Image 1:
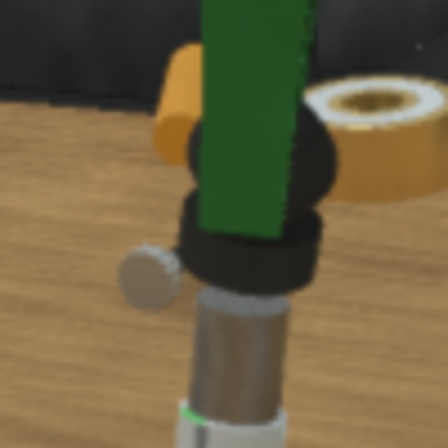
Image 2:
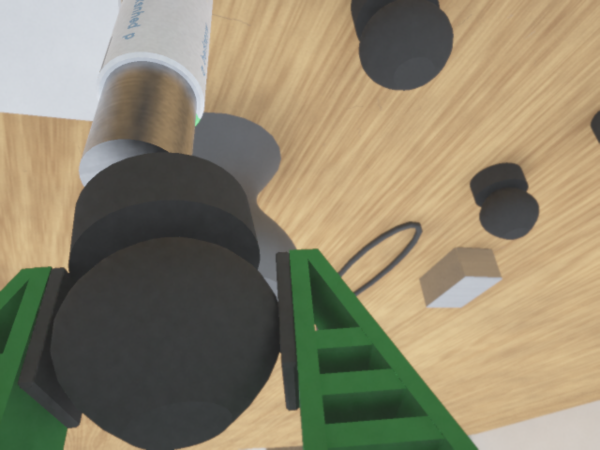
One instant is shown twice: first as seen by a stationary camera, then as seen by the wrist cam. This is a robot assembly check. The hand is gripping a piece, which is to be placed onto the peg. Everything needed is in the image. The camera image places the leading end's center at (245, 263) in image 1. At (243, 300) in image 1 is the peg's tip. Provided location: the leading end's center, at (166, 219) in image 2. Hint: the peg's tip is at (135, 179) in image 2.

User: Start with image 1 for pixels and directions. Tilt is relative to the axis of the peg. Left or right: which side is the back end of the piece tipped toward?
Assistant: Right
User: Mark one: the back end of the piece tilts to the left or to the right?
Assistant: right
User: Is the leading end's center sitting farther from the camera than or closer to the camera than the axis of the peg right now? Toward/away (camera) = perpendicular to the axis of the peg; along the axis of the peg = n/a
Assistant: Closer
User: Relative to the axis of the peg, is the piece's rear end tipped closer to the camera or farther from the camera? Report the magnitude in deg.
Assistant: 9° closer
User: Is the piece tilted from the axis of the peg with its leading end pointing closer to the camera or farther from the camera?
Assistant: Farther
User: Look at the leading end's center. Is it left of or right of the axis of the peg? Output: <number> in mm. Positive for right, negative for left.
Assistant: -0.3
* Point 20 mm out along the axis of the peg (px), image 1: (254, 185)
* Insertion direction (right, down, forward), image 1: [-0.12, 0.89, 0.43]
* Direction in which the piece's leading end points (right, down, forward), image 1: [-0.19, 0.81, 0.56]
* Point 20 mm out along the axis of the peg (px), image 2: (113, 293)
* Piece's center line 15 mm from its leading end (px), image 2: (171, 305)
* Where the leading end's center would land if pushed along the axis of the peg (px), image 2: (171, 177)
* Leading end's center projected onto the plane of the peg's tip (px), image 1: (241, 310)
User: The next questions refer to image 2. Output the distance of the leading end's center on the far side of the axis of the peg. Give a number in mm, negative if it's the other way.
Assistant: -1.8
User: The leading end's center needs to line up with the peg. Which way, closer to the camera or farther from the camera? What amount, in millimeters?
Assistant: 1.8 mm farther
